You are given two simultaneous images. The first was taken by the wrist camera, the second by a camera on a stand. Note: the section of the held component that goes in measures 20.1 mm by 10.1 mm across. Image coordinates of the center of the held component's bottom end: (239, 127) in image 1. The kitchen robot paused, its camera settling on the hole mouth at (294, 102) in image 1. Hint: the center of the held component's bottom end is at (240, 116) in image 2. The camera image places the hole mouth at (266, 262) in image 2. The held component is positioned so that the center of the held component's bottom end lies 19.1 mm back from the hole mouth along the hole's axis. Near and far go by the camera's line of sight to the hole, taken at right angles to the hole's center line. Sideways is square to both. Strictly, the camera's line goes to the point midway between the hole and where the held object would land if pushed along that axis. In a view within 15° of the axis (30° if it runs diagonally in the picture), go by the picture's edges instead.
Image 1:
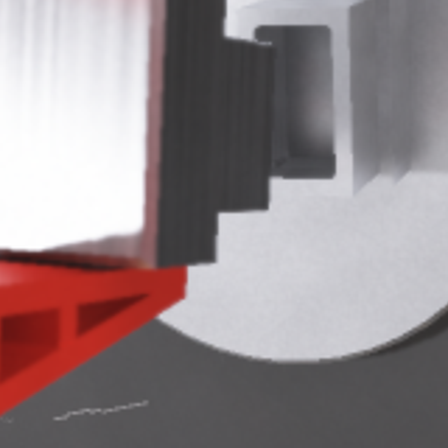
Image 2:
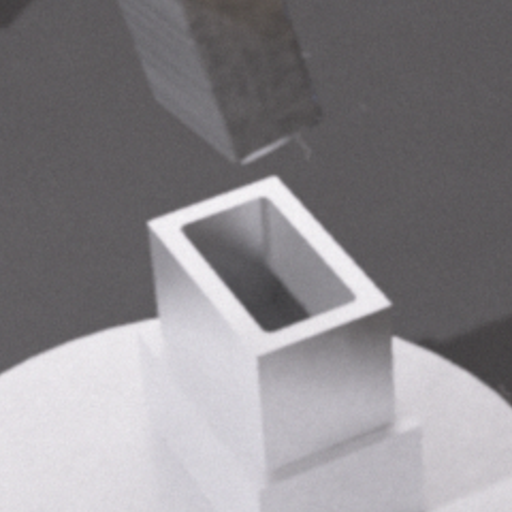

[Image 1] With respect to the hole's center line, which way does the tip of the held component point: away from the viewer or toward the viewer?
Toward

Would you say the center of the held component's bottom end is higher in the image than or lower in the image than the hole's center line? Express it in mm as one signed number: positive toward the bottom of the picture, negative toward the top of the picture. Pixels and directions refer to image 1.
-0.8

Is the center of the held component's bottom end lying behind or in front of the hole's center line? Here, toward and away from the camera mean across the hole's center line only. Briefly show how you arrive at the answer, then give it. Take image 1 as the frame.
Image 1: tip at (239, 127), hole at (294, 102)
Image 2: tip at (240, 116), hole at (266, 262)
Let g be the gap along the axis, d the offset away from image 1's camera, and s the offset downward in image 1
s ≈ -0.8 mm
In image 1 it looks 7.2 mm out along the axis: 0.31 g + 0.95 d + 0.01 s = 7.2
In image 2 it looks 14.5 mm out along the axis: 0.78 g - 0.5 d - 0.37 s = 14.5
Solving: g = 19.1 mm, d = 1.4 mm
=> Behind

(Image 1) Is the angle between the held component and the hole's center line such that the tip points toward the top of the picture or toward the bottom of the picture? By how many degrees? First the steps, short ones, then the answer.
Tip at (239, 127)
30 mm back along its center line: (107, 117)
If it were straight, that would be at (149, 177)
The difference has a component of 74.0 px toward the top of the picture
At about 9.69 px/mm, that's 74.0 / 9.69 = 7.6 mm
Its tail end leans asin(7.6 / 30) = 15° that way, so its tip points toward the bottom of the picture
=> 15° down
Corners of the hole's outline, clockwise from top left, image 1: (252, 25), (331, 24), (336, 180), (258, 177)
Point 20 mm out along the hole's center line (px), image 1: (249, 128)
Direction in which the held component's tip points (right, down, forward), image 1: [0.53, 0.03, 0.85]
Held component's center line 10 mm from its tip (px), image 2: (209, 29)
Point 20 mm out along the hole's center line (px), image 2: (253, 104)
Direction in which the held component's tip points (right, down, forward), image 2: [0.31, 0.81, 0.49]
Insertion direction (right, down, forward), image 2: [0.08, 0.79, 0.61]
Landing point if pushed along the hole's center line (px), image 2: (252, 267)
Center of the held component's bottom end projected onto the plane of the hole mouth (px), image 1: (283, 102)

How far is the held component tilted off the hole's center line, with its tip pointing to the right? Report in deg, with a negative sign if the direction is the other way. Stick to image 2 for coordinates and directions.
+13

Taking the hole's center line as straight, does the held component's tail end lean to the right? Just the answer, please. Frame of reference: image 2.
No

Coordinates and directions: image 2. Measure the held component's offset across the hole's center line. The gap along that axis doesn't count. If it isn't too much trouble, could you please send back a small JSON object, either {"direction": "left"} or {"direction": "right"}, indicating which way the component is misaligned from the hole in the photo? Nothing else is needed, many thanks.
{"direction": "left"}

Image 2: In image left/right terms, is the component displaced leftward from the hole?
Yes
